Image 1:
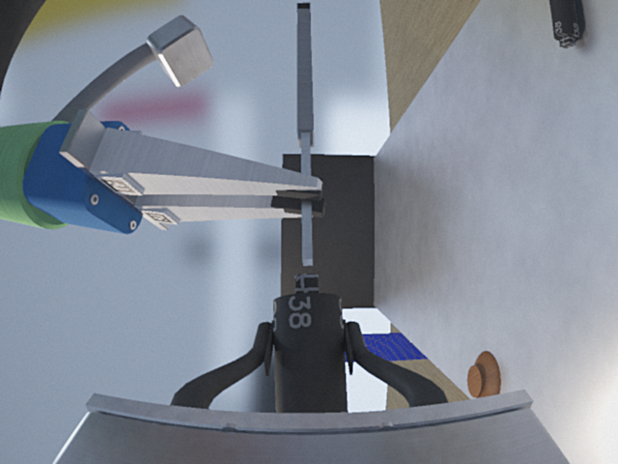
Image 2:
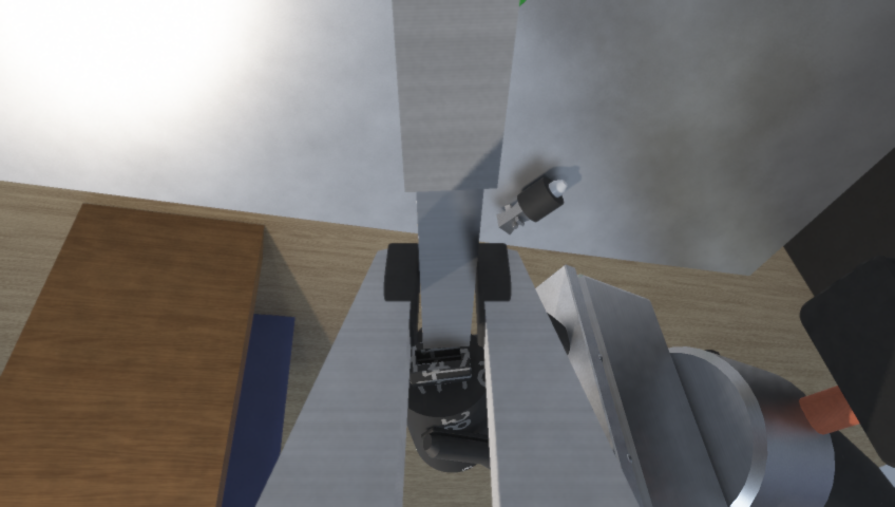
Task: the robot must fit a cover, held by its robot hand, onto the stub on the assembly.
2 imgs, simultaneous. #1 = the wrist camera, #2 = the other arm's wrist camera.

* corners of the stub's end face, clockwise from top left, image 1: (302, 259), (312, 258), (312, 265), (303, 265)
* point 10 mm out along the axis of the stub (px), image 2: (445, 359)
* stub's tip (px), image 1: (307, 262)

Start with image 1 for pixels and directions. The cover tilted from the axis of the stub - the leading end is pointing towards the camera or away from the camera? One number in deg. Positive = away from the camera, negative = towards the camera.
4.9
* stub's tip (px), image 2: (445, 340)
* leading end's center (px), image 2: (437, 355)
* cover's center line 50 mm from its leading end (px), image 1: (312, 410)
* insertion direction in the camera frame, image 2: [0.01, -0.62, -0.79]

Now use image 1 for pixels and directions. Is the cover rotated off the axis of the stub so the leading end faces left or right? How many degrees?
left, 1.4°
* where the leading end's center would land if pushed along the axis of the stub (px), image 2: (437, 343)
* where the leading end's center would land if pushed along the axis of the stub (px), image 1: (306, 263)
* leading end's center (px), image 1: (306, 279)

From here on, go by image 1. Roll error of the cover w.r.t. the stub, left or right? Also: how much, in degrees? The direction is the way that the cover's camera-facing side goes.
right, 0.7°
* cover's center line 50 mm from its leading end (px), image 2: (450, 422)
